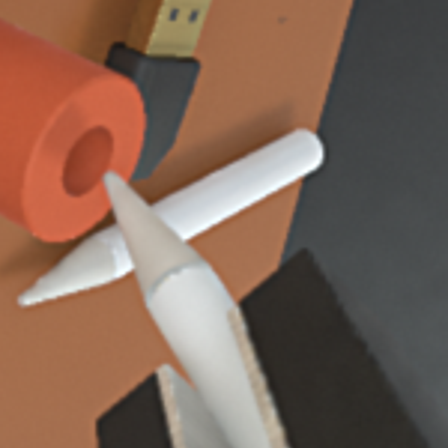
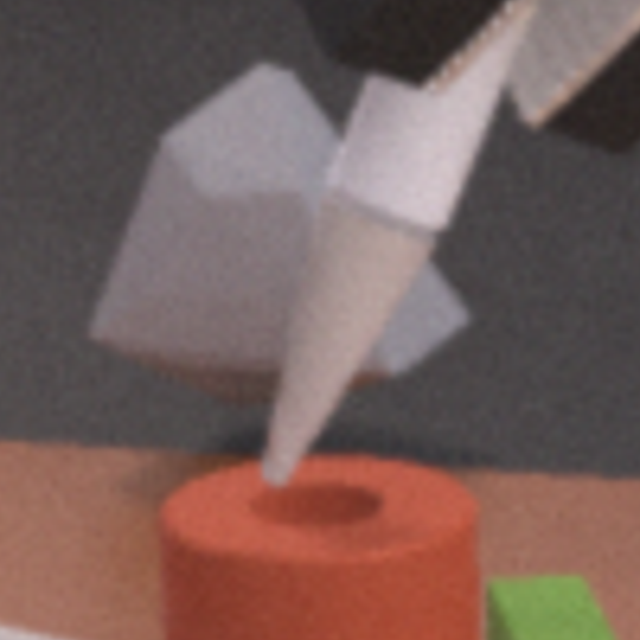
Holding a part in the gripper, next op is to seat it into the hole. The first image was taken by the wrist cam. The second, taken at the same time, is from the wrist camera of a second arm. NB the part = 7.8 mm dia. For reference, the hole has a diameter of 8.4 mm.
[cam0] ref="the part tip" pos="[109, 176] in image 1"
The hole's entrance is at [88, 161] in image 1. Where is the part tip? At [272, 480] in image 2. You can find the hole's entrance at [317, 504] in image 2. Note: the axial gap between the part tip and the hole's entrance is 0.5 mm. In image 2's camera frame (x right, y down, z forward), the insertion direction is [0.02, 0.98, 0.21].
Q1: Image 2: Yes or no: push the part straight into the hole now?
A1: No. Tilt the part's rear end 23.9° to the left and 7.5° nearer to the camera, pivoting on its tip. Shift the part 2.8 mm to the right and 3.6 mm nearer to the camera. Then push it straight in.

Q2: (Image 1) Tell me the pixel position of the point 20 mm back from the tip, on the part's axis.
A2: [188, 303]

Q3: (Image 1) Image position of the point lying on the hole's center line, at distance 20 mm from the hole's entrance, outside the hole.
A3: [233, 238]

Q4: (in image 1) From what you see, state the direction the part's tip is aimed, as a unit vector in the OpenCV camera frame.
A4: [-0.36, -0.75, 0.56]

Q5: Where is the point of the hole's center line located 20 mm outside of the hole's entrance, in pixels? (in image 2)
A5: [308, 189]

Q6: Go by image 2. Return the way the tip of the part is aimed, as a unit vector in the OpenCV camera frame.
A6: [-0.38, 0.92, 0.05]

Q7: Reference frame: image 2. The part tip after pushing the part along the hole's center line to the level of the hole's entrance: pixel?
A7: [272, 487]

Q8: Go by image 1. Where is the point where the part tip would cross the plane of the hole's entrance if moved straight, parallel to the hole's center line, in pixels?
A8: [106, 174]

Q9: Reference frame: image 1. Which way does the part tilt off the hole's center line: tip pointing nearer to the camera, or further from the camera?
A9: further

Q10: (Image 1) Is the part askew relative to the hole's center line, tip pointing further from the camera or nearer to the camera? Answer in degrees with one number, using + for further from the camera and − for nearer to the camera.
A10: 11.1

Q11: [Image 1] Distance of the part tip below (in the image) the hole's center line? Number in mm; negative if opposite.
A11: 0.3
